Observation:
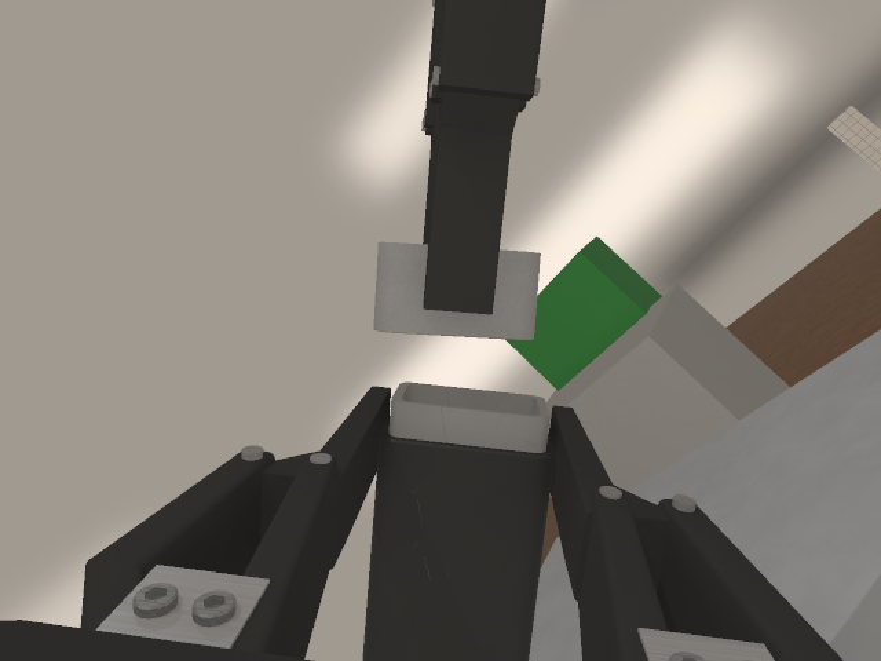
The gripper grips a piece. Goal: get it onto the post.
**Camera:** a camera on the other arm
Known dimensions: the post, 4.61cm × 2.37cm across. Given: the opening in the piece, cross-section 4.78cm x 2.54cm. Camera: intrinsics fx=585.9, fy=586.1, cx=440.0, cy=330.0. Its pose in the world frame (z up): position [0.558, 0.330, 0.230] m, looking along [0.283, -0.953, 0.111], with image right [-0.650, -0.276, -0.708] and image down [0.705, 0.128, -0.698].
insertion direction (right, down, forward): [-0.09, 0.98, 0.16]
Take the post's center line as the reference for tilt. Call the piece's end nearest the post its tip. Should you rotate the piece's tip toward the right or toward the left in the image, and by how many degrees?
Toward the left, 2°
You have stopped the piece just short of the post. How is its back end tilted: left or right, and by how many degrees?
Left, 2°
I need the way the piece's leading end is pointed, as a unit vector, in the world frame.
[0.77, 0.06, -0.64]
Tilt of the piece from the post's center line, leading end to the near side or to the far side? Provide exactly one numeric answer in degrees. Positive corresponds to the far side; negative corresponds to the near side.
-4
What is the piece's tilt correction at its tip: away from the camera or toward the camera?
The tip needs 4° away from the camera.
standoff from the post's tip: 15.9 mm
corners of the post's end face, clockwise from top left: x=401, y=381, x=543, y=396, x=551, y=418, x=389, y=401
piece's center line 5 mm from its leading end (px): x=452, y=317
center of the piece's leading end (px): x=451, y=331
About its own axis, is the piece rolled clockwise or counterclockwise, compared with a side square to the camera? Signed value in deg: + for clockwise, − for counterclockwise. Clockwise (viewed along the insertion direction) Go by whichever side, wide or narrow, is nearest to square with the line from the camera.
-6
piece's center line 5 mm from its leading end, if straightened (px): x=453, y=317
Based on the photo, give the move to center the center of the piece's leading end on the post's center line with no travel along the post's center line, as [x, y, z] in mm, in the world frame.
[-8.2, 22.2, -10.8]
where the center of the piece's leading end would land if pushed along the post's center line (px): x=447, y=377
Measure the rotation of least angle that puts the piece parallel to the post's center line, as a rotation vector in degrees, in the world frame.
[-2, -2, -3]
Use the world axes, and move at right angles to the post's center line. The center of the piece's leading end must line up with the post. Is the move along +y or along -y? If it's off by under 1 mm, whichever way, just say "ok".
+y
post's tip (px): x=471, y=398
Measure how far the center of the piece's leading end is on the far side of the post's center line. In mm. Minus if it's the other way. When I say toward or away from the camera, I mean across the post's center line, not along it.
24.7
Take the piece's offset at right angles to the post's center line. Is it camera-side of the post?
No.
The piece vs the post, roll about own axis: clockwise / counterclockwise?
counterclockwise
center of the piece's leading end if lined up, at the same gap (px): x=476, y=347
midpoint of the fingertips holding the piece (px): x=451, y=303
